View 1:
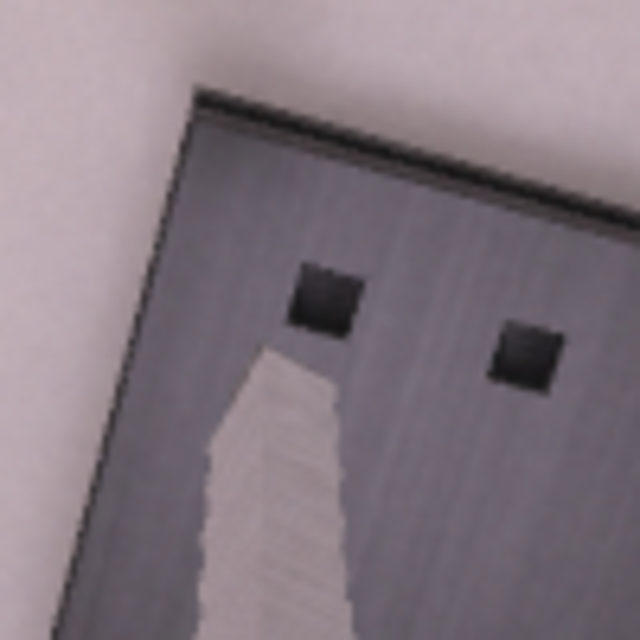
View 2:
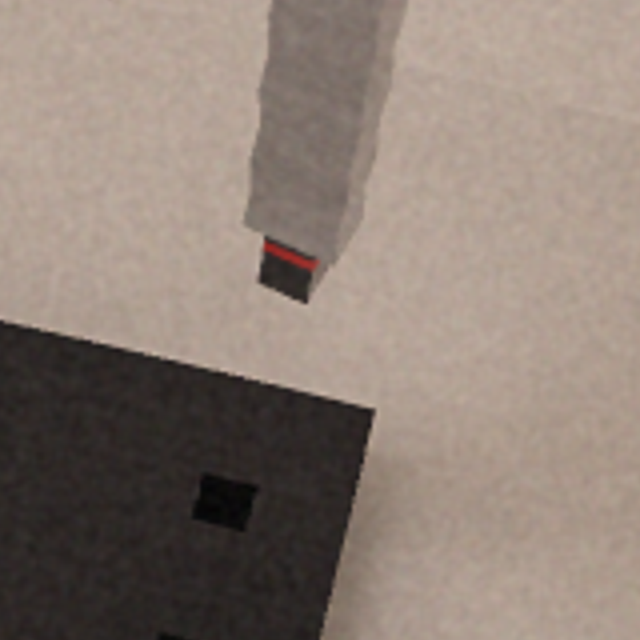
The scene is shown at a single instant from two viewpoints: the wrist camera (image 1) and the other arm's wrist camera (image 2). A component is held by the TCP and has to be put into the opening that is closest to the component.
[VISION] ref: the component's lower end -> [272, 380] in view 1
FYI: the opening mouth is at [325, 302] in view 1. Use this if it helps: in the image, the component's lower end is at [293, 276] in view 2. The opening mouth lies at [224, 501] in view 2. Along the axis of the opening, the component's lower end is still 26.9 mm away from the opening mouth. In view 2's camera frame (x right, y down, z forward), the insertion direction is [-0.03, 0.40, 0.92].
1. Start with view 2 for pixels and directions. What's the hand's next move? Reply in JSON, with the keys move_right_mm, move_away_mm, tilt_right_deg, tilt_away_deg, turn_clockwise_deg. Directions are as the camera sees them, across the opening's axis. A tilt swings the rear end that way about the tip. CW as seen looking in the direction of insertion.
{"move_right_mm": -2.5, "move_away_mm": -4.2, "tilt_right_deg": 0, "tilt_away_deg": 0, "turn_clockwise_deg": -13}
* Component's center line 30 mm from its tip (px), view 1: [270, 567]
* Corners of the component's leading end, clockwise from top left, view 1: [260, 339], [315, 368], [285, 421], [230, 392]
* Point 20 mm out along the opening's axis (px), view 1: [329, 393]
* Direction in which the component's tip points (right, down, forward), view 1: [0.01, -0.48, 0.88]
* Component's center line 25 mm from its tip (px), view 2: [332, 45]
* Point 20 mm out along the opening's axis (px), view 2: [244, 369]
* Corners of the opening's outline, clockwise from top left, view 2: [204, 472], [256, 485], [244, 530], [191, 517]
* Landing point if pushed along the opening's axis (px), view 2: [261, 463]
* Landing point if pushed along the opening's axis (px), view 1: [274, 258]
